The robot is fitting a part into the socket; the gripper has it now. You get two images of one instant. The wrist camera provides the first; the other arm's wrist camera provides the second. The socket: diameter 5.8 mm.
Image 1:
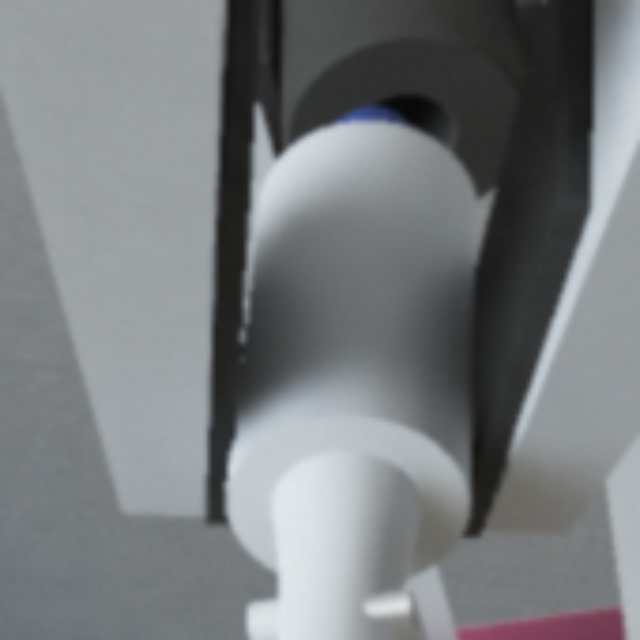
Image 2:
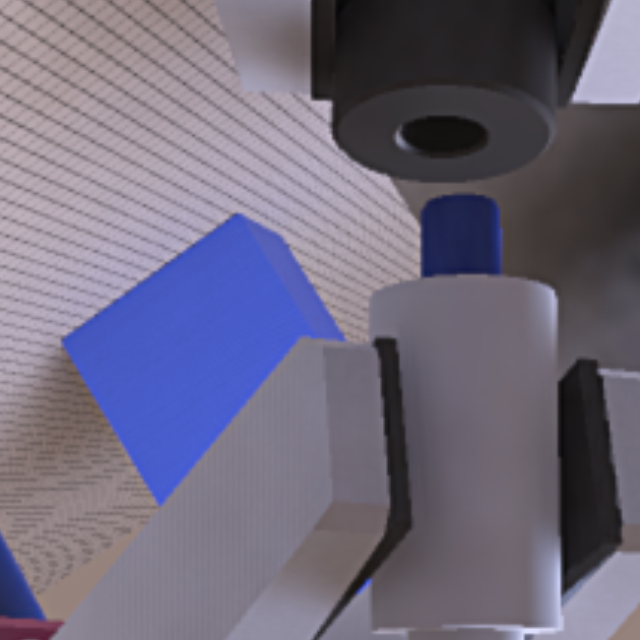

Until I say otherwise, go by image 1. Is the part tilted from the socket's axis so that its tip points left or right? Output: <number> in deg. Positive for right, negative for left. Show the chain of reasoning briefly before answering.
Tip at (372, 143)
30 mm back along its center line: (346, 516)
If it were straight, that would be at (382, 556)
The difference has a component of 33.8 px left
At about 18.9 px/mm, that's 33.8 / 18.9 = 1.8 mm
Its rear end leans asin(1.8 / 30) = 3° that way, so its tip points right
Final answer: 3
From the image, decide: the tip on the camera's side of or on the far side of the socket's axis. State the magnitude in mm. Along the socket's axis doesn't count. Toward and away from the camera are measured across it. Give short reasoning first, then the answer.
Image 1: tip at (372, 143), socket at (405, 136)
Image 2: tip at (460, 204), socket at (442, 137)
Let g be the gap along the axis, d the offset away from image 1's camera, and s the offset to the right in image 1
s ≈ -2.0 mm
In image 1 it looks 0.3 mm out along the axis: 0.68 g + 0.73 d + 0.01 s = 0.3
In image 2 it looks 4.5 mm out along the axis: 0.9 g - 0.43 d - 0.1 s = 4.5
Solving: g = 3.5 mm, d = -2.8 mm
Final answer: Camera's side, 2.8 mm
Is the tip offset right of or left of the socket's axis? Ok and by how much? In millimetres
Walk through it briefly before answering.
Tip at (372, 143), socket at (405, 136)
Gap along the axis ≈ 3.4 mm
Pushed straight in, it lands at (371, 101)
Its miss has a component of 33.0 px left
Scale that way ≈ 16.5 px/mm
Offset = 33.0 / 16.5 = 2.0 mm
Final answer: Left, 2.0 mm
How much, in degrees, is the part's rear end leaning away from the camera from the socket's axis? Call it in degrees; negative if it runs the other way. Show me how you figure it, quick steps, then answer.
Tip at (372, 143)
30 mm back along its center line: (346, 516)
If it were straight, that would be at (382, 556)
The difference has a component of 38.3 px towards the camera
At about 11.65 px/mm, that's 38.3 / 11.65 = 3.3 mm
Its rear end leans asin(3.3 / 30) = 6° that way, so its tip points away from the camera
Final answer: -6
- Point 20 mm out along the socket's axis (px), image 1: (414, 392)
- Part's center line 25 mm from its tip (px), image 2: (465, 566)
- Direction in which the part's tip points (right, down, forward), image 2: [0.00, -1.00, 0.10]
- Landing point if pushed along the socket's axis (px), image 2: (461, 158)
